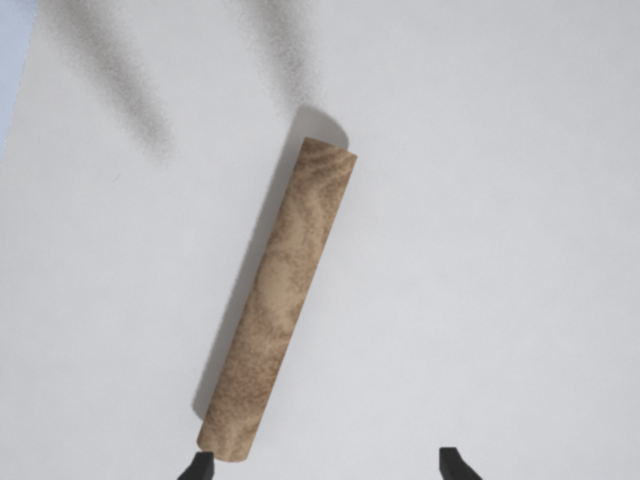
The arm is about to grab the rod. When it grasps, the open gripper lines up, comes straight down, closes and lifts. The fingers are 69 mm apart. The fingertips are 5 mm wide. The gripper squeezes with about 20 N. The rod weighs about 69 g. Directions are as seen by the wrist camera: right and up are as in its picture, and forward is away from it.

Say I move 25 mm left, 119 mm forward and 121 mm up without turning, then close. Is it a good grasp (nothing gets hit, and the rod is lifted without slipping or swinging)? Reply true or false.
false

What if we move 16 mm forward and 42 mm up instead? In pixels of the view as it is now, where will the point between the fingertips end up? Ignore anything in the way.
[325, 318]
